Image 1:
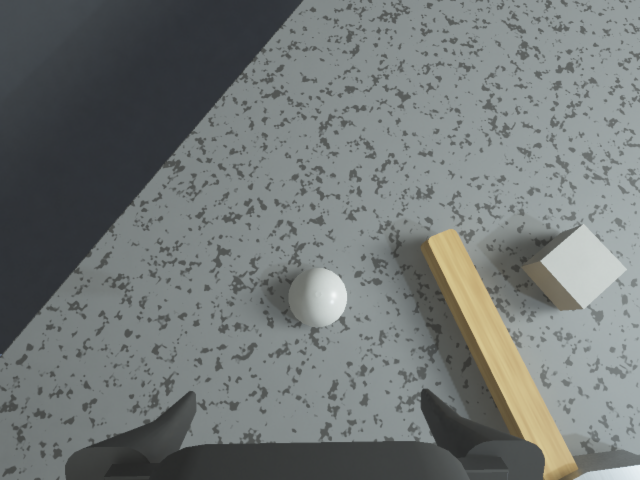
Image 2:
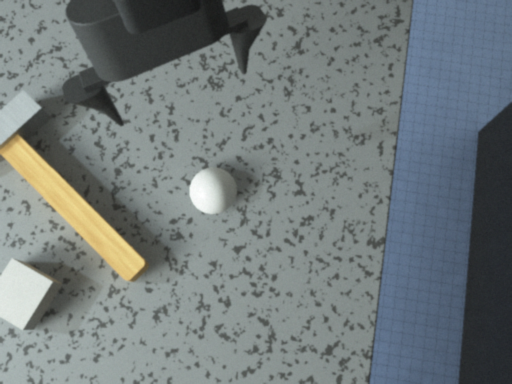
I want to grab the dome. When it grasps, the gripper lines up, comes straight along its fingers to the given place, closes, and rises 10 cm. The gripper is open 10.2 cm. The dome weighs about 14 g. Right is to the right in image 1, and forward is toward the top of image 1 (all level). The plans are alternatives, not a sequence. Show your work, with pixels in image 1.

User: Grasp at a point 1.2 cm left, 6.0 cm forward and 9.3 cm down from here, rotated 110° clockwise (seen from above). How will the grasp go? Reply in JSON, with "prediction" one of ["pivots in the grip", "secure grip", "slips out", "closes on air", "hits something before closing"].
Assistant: Open fingertips: [267, 357] and [317, 227]
Their height above the table: 0.9 cm
Way in: clear.
The fingers overlap it by 0.5 cm from their tips.
They meet a corner or a slope.
That's too steep for friction to hold.
Answer: {"prediction": "slips out"}

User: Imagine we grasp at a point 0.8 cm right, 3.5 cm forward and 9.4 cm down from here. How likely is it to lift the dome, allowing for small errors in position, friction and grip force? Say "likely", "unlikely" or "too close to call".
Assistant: Open fingertips: [250, 324] and [390, 323]
Their height above the table: 0.8 cm
Way in: clear.
The fingers overlap it by 0.5 cm from their tips.
They only catch its edge, so the first finger pushes it aside.
Answer: unlikely
